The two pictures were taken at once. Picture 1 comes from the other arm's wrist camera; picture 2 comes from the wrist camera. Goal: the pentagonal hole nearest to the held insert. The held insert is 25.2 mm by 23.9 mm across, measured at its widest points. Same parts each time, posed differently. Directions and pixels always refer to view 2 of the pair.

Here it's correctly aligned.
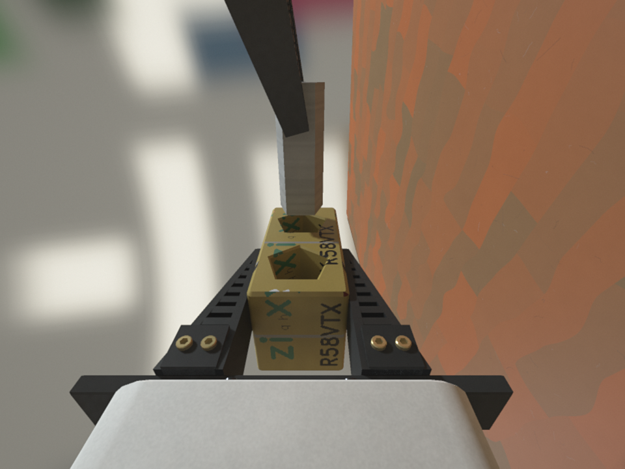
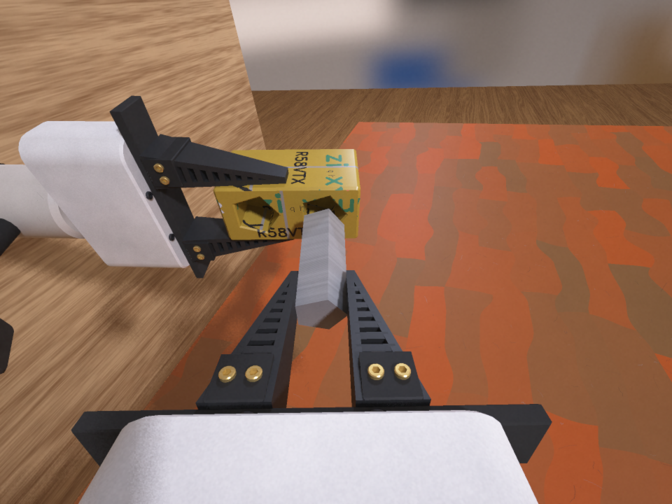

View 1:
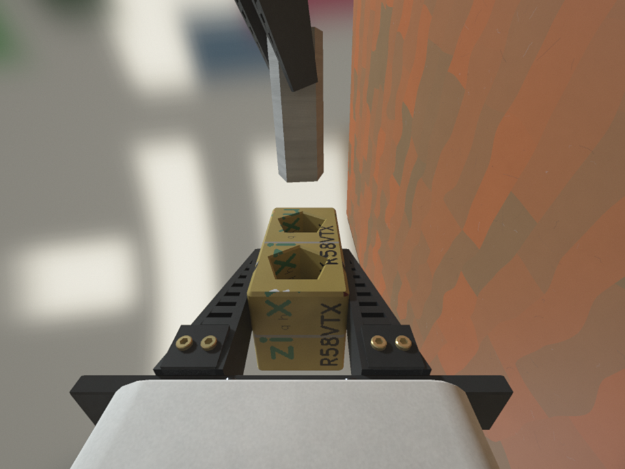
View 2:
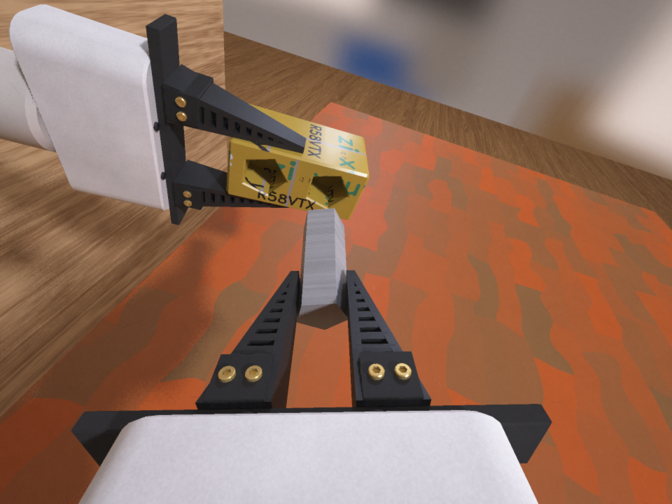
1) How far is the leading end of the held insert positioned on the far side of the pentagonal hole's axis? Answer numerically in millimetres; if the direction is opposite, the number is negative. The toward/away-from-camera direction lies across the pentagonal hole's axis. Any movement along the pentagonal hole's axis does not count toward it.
0

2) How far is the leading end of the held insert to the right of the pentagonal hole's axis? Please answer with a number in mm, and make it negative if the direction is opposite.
-2
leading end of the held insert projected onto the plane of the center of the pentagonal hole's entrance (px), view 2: (323, 192)
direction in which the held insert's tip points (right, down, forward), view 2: [-0.02, -0.75, 0.66]

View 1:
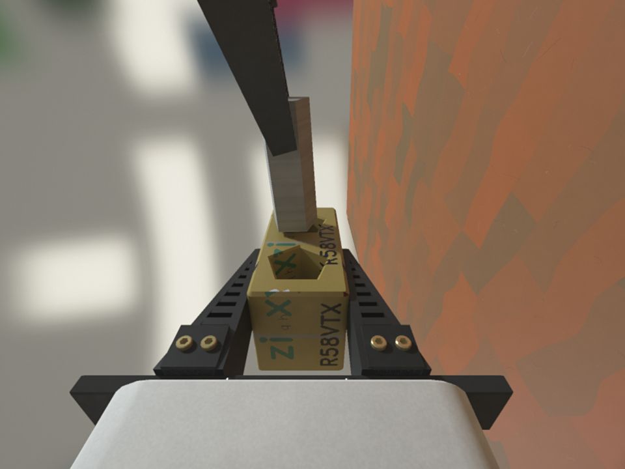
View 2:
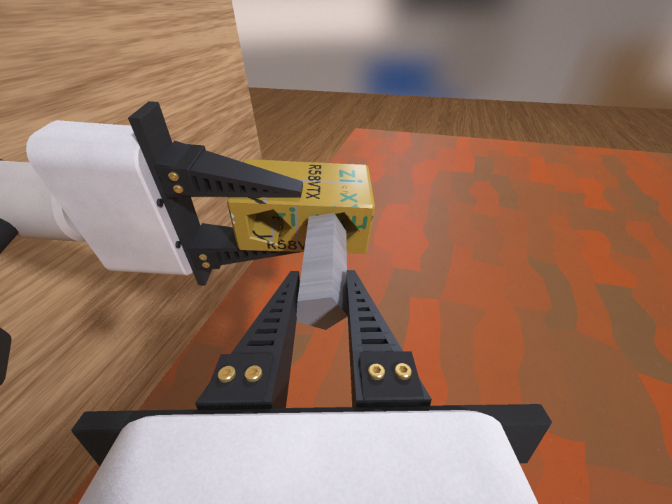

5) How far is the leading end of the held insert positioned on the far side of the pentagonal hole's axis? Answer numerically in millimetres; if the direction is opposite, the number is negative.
-4

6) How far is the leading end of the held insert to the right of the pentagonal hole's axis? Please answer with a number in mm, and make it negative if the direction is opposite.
-6
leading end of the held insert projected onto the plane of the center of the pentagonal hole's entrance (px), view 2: (325, 225)
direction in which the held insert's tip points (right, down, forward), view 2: [0.01, -0.67, 0.75]

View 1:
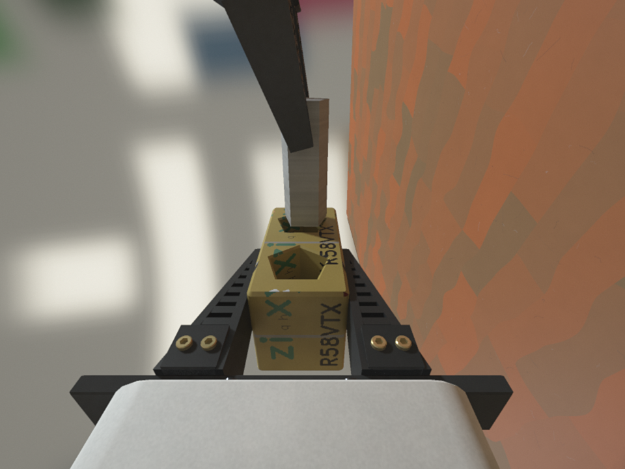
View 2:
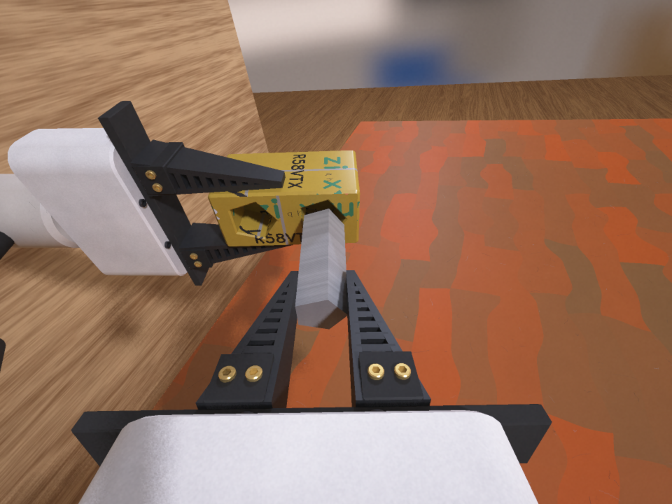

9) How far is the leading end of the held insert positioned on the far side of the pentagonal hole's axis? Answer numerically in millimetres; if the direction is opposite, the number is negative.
2

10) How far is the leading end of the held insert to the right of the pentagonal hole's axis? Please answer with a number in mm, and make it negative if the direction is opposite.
1
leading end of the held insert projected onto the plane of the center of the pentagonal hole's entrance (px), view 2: (322, 222)
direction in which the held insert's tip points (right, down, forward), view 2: [-0.01, -0.72, 0.70]

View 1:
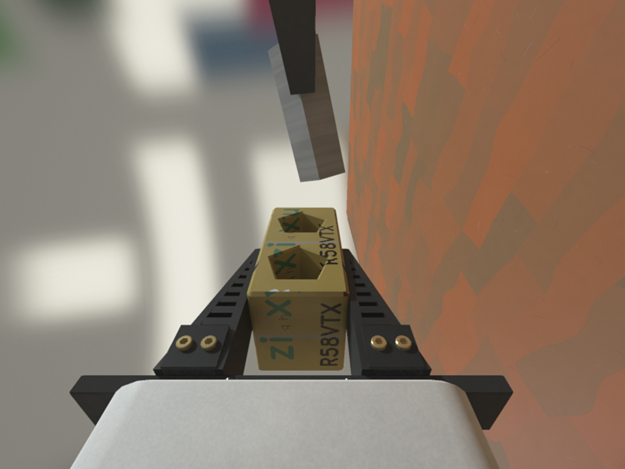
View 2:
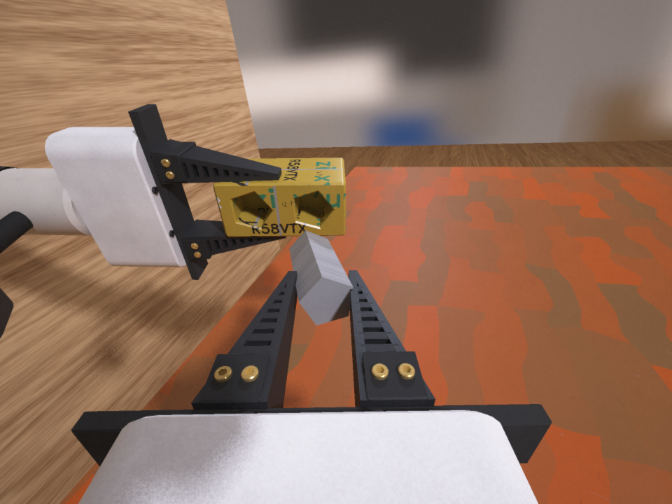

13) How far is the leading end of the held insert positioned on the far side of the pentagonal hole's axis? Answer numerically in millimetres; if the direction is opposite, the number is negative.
13

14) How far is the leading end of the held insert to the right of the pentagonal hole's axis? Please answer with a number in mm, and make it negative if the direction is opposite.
1
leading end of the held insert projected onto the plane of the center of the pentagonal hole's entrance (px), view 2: (312, 226)
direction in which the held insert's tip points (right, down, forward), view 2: [-0.21, -0.38, 0.90]
